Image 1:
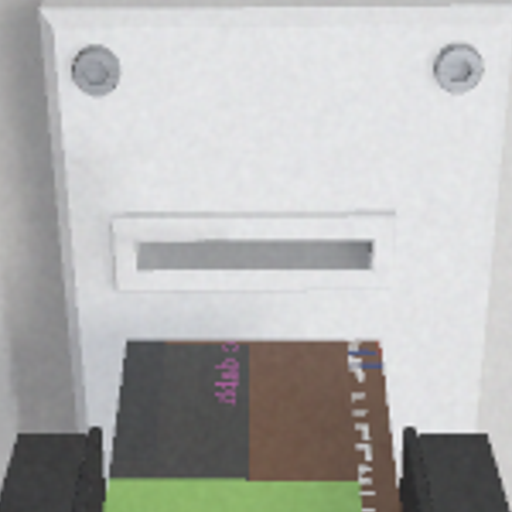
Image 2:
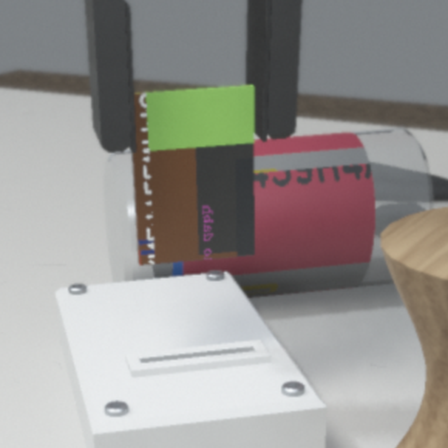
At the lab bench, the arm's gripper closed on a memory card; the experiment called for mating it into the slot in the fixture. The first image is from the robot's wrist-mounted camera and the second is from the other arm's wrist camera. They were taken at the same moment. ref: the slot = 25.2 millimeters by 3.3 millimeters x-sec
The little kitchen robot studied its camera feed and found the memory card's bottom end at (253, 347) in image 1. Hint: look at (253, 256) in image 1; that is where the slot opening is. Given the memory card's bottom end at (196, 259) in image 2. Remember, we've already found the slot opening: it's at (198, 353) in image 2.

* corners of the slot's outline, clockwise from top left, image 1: (134, 243), (371, 241), (370, 270), (136, 272)
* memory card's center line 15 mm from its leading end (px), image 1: (252, 441)
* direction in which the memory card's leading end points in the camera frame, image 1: [0.00, -0.64, 0.77]
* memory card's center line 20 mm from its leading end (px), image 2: (193, 156)
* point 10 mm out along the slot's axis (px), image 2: (197, 309)
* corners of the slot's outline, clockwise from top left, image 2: (139, 356), (252, 344), (256, 350), (141, 362)
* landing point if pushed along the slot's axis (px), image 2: (198, 353)
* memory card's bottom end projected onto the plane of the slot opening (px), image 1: (253, 255)

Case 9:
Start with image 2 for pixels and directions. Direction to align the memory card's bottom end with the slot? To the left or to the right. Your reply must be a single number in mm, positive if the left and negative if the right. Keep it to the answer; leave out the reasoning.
0.0

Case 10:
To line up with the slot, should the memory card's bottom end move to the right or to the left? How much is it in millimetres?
0.0 mm

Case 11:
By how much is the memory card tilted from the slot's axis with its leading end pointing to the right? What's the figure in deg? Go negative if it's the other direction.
0.8

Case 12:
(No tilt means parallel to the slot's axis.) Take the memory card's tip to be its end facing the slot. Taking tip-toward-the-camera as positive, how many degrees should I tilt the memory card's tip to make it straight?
-4.5 degrees

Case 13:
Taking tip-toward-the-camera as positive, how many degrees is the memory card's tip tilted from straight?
4.5 degrees
